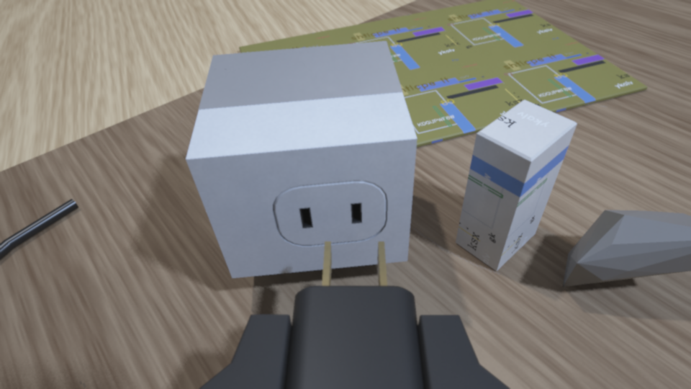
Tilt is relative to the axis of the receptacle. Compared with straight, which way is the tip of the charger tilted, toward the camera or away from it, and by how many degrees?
Away from the camera, 2°

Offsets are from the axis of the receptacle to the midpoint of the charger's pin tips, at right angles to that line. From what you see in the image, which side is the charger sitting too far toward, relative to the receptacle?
The right

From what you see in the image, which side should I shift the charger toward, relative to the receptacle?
The left

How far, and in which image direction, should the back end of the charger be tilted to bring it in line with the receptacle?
5° to the right

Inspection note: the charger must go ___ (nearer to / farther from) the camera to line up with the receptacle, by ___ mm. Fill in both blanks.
Nearer to, 3 mm

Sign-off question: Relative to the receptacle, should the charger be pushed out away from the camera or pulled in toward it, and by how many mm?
In toward the camera, 3 mm

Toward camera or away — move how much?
3 mm toward the camera.
